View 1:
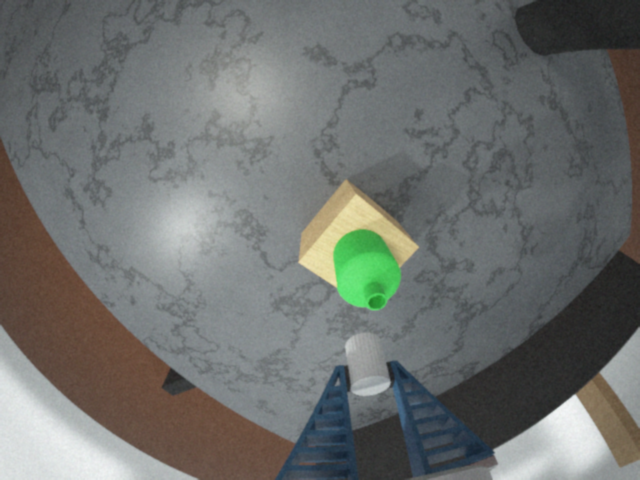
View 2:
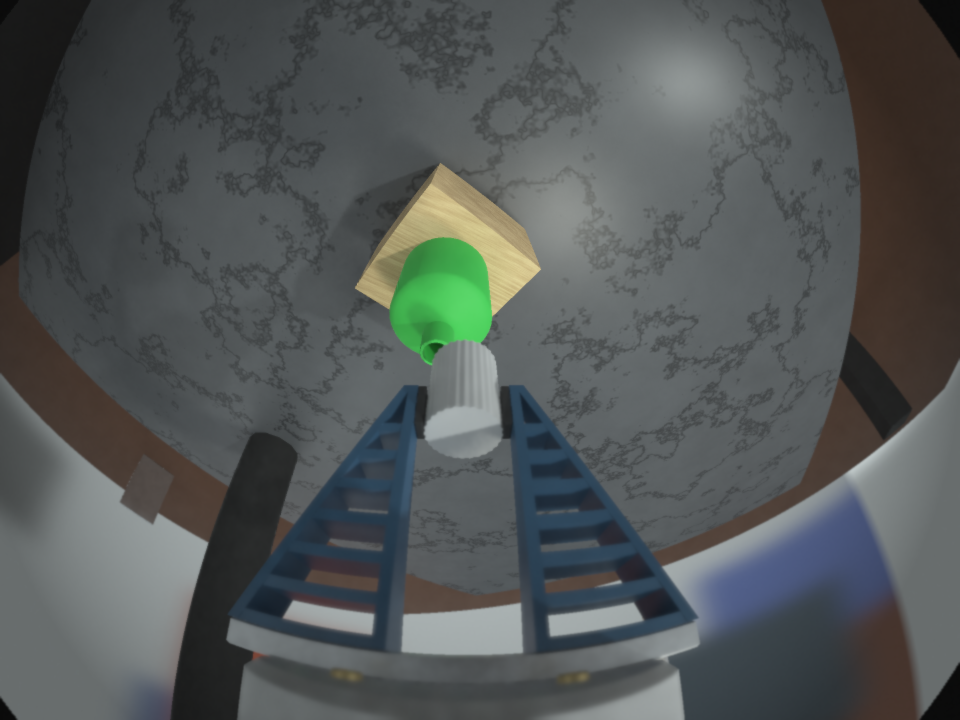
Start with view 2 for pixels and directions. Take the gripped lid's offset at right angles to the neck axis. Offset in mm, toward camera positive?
14.7 mm
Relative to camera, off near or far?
Near
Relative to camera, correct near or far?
Far
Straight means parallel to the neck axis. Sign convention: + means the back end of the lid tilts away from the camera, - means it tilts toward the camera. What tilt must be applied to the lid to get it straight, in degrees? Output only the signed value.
+4
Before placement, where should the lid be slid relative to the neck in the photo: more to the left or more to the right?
It should be slid more to the left.
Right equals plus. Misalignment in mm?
10.4 mm
